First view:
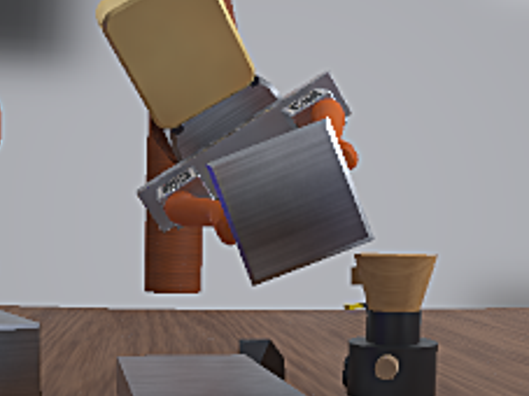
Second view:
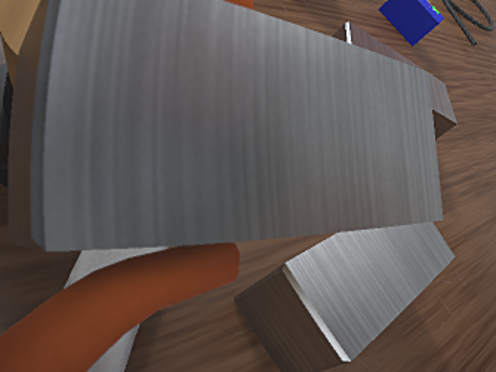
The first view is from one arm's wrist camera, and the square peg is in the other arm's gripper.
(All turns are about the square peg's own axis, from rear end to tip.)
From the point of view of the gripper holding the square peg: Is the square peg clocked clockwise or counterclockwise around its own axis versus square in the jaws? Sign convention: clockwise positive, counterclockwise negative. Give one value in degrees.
-12
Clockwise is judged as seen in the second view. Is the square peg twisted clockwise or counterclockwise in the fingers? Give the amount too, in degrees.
12 deg counterclockwise
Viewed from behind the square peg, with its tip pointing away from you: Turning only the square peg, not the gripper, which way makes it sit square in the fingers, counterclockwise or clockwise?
Clockwise
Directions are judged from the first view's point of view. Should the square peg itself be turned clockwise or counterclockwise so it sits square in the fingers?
Counterclockwise
